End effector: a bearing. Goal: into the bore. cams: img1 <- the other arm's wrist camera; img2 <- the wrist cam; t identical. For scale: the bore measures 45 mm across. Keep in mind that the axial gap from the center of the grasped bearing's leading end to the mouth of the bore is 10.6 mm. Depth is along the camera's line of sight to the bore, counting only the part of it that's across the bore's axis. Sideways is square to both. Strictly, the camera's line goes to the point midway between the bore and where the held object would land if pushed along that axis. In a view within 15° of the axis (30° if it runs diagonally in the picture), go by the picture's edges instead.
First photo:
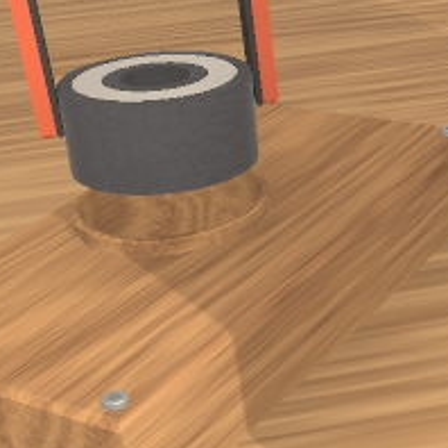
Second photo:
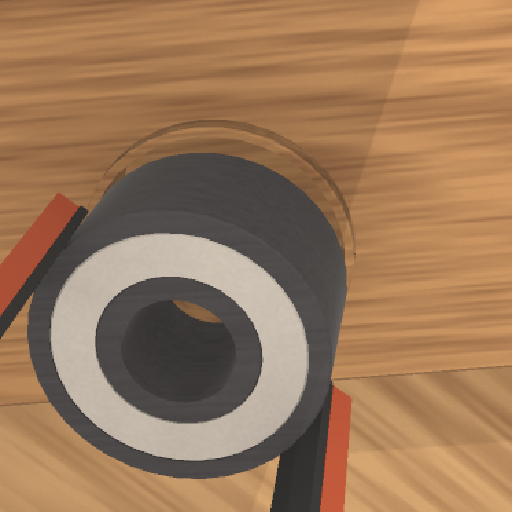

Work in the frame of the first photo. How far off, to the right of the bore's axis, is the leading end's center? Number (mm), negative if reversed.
0.3

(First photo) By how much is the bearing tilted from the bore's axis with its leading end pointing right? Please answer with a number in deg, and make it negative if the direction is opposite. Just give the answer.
-2

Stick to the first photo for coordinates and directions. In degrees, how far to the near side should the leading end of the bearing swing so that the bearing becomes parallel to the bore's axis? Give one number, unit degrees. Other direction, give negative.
-2

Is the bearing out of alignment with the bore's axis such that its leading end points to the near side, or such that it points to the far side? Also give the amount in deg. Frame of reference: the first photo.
Near side, 2 degrees

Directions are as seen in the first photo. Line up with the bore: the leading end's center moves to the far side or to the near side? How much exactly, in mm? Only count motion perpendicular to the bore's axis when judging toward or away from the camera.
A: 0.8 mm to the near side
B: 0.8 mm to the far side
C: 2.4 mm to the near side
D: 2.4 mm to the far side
D

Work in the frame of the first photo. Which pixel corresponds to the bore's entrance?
[171, 197]

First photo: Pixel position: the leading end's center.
[166, 160]

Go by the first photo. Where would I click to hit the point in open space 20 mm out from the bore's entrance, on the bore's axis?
[157, 119]

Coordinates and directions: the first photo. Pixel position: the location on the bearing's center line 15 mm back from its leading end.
[157, 98]

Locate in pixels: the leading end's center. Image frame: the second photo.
[212, 277]

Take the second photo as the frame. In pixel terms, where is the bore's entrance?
[217, 255]

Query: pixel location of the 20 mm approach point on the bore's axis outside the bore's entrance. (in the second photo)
[192, 321]

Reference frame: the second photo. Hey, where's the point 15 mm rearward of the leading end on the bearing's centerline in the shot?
[188, 330]

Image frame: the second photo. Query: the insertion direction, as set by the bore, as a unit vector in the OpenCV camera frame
[0.02, -0.29, 0.96]

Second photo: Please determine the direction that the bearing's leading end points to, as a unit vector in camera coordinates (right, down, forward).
[0.06, -0.28, 0.96]

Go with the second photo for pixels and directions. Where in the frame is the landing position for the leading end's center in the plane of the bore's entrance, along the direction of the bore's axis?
[224, 245]

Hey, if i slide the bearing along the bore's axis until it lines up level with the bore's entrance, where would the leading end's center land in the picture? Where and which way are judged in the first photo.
[173, 200]
